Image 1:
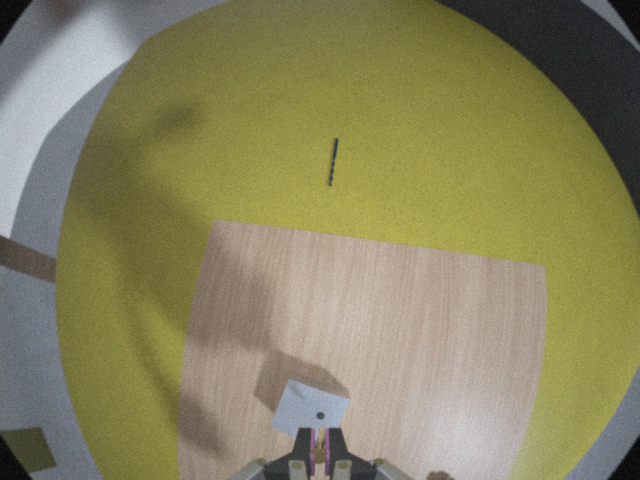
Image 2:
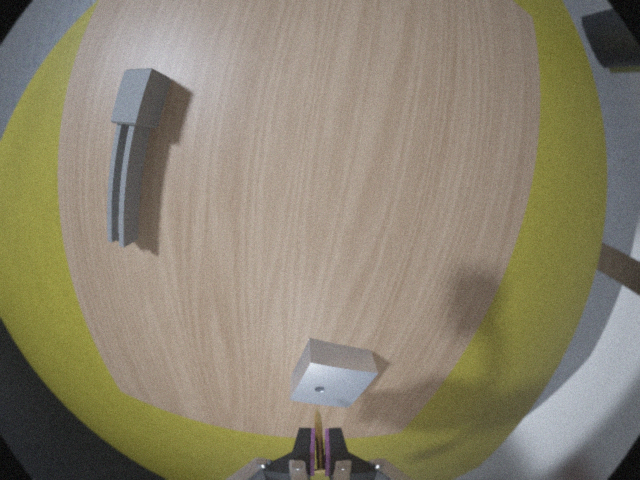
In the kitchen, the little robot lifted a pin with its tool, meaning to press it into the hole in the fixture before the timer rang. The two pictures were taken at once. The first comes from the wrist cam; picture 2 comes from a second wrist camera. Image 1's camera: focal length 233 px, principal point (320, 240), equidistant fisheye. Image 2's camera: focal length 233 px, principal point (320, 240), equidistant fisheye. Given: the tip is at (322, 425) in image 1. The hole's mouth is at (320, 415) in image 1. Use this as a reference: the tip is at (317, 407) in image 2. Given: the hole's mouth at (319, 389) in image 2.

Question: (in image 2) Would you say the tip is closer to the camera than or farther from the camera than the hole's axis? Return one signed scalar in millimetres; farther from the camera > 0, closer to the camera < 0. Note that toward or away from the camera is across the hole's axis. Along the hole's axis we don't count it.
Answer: -0.7
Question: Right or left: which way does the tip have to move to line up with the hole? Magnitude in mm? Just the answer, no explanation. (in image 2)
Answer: 2.4 mm right
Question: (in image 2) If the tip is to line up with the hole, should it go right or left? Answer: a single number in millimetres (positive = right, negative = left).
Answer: 2.4
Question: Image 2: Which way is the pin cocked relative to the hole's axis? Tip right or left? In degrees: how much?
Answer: 0 degrees
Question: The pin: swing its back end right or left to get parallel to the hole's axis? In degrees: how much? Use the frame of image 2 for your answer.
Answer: 0 degrees
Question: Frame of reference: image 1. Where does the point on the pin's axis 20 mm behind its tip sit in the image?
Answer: (320, 439)
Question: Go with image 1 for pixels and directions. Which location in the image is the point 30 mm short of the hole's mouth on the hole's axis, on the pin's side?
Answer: (316, 436)
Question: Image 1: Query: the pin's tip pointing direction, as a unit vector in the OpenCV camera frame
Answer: [0.06, 0.38, 0.92]
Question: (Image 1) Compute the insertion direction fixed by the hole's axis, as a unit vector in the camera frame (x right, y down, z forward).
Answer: [0.06, 0.32, 0.95]
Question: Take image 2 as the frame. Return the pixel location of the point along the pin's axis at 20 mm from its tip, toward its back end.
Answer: (319, 438)
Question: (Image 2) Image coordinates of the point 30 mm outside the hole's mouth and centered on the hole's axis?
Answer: (323, 430)
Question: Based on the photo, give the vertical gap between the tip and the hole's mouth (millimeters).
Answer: 14.3
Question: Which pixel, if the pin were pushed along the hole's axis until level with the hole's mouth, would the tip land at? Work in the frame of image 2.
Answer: (315, 389)
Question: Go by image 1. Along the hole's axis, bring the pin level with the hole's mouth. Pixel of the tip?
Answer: (323, 416)
